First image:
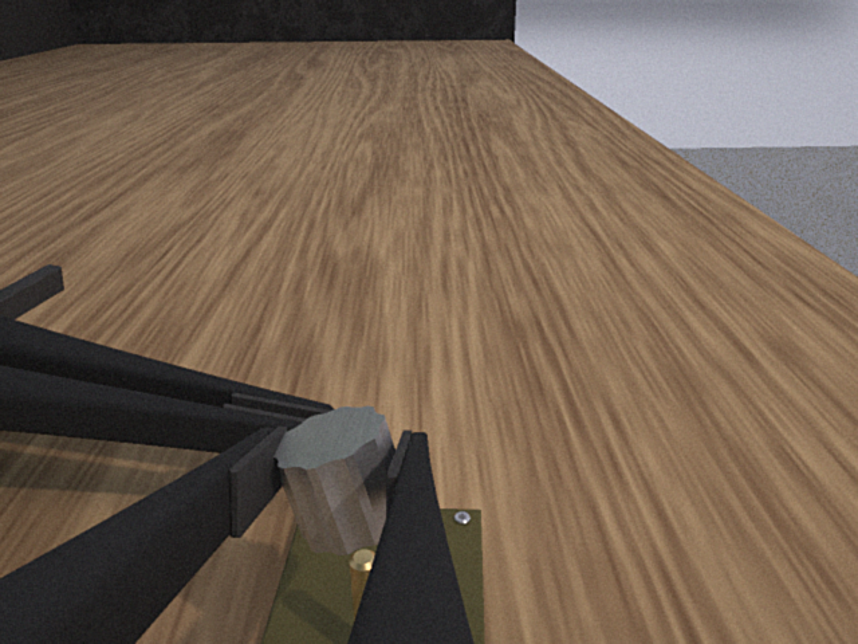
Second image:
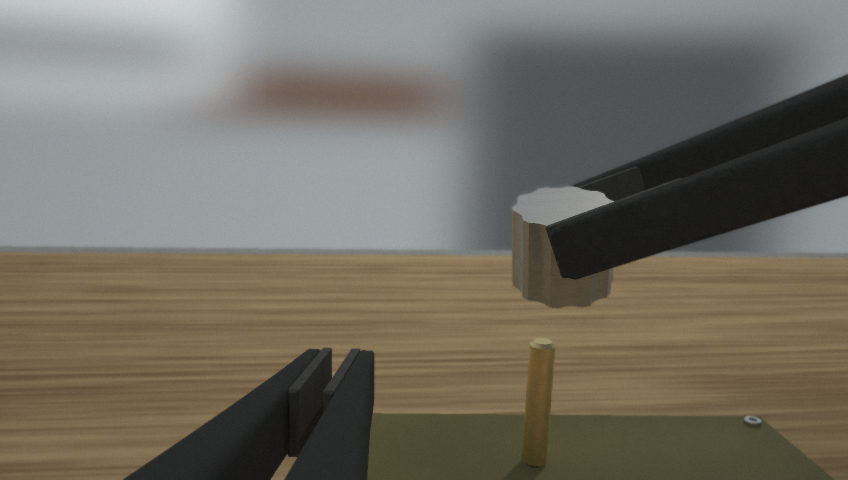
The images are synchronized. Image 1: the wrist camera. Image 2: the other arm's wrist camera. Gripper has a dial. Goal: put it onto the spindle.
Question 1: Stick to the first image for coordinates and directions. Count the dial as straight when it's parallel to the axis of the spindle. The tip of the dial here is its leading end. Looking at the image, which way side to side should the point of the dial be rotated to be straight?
Left
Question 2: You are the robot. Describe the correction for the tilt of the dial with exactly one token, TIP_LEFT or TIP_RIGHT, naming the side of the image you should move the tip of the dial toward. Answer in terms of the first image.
TIP_LEFT
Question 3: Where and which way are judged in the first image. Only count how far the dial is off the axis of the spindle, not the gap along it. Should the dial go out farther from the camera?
Yes
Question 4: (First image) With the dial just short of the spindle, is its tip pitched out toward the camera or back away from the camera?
Out toward the camera
